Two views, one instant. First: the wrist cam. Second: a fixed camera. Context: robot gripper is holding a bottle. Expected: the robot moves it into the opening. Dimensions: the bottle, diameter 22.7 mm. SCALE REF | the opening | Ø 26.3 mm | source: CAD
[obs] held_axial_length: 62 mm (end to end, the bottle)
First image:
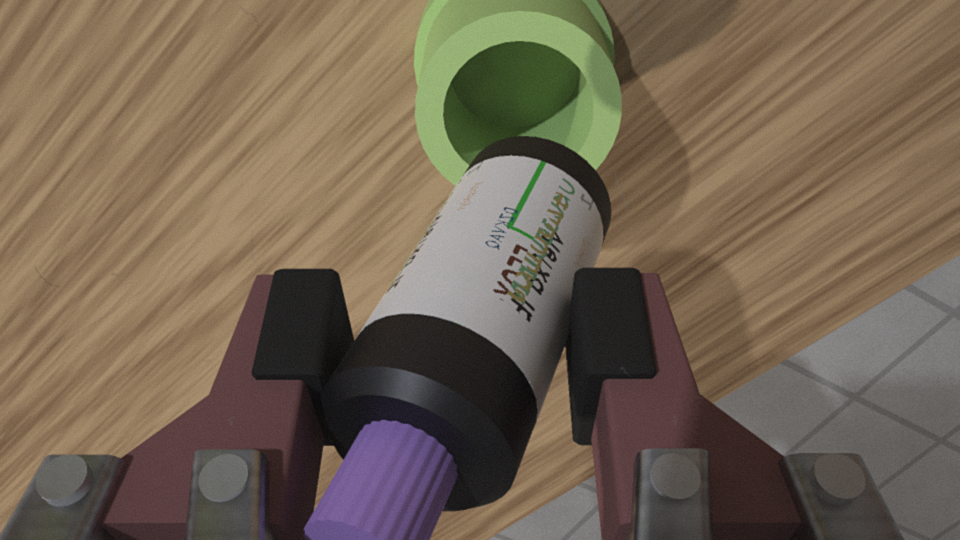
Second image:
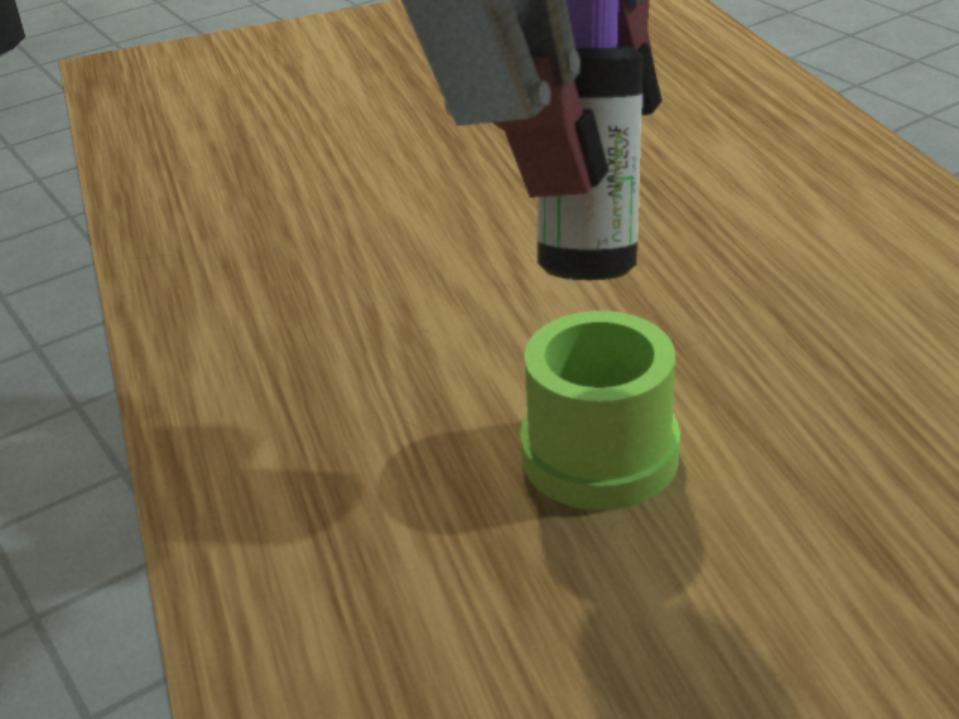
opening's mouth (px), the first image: [518, 115]
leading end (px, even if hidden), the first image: [539, 195]
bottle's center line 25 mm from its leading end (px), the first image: [485, 303]
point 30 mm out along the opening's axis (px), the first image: [525, 201]
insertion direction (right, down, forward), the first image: [0.00, -0.57, 0.82]
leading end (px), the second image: [586, 270]
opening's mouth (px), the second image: [599, 353]
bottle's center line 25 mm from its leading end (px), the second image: [588, 161]
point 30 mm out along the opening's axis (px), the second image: [598, 247]
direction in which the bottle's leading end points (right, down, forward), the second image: [0.00, 0.96, 0.29]
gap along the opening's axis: 25 mm
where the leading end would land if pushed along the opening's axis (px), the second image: [587, 357]
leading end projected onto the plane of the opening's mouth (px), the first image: [531, 126]
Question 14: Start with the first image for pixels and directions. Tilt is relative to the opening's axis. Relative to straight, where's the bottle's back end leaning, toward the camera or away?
It's leaning away from the camera.
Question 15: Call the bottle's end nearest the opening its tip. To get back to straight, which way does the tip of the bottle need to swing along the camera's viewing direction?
Away from the camera
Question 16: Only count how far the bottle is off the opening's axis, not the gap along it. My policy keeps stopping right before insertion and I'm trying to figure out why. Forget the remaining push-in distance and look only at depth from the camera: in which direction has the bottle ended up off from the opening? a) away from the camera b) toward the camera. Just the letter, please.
a
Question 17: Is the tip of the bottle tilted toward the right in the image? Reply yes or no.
yes
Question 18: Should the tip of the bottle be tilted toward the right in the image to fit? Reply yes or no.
no
